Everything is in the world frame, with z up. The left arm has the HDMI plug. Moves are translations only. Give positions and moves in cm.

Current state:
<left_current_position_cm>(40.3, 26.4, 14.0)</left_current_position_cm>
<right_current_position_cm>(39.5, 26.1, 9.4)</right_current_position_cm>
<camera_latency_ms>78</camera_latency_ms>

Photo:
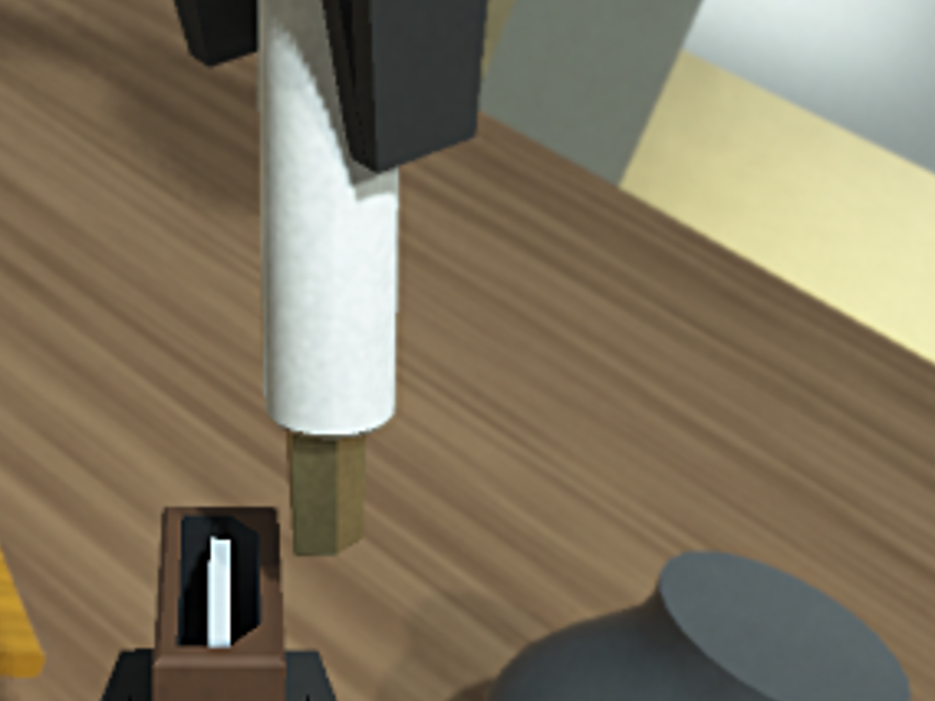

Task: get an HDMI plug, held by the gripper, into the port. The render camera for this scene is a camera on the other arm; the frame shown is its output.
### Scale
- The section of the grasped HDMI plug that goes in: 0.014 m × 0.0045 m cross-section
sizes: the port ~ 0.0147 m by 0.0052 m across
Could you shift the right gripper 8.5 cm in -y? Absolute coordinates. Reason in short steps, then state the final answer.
Now at (39.5, 26.1, 9.4)
Move by (0.0, -8.5, 0.0)
x: 39.5 + 0.0 = 39.5
y: 26.1 - 8.5 = 17.6
z: 9.4 + 0.0 = 9.4
Final answer: (39.5, 17.6, 9.4)
